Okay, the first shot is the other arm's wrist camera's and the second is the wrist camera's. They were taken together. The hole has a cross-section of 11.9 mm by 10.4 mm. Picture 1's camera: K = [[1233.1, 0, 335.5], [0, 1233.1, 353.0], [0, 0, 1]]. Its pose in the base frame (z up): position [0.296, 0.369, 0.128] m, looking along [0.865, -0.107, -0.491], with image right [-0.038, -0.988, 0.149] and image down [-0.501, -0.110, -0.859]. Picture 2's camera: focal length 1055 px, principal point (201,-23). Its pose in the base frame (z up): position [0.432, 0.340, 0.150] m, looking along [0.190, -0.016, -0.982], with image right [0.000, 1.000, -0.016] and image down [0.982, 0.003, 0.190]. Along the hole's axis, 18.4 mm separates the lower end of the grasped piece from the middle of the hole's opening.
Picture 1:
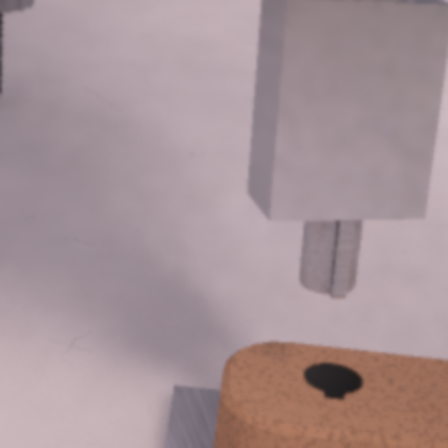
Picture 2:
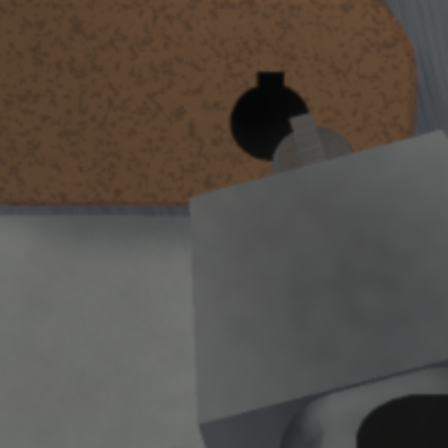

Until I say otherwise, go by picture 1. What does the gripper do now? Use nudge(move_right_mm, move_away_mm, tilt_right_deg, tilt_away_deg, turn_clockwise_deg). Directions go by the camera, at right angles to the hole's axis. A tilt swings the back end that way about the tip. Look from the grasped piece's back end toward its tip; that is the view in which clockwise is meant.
nudge(3.7, 2.0, 3, -4, 16)
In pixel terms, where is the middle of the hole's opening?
(333,378)
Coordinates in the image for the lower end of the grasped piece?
(327,284)
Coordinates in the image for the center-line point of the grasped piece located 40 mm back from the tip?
(353,34)
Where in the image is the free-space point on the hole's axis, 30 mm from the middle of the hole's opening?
(361,217)
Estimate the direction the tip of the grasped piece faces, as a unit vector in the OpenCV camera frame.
[-0.10, 0.90, 0.43]
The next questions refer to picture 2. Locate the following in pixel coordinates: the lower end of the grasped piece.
(313,163)
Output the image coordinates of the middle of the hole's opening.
(270,122)
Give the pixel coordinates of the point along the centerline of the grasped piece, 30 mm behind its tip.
(360,320)
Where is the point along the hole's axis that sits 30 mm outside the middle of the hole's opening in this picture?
(284,219)
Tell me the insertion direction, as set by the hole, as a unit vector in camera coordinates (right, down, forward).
[0.02, -0.19, 0.98]
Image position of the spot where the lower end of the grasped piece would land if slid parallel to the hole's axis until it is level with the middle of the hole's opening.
(300,110)
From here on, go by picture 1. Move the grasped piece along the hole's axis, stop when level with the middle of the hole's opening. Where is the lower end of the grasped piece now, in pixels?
(311,380)
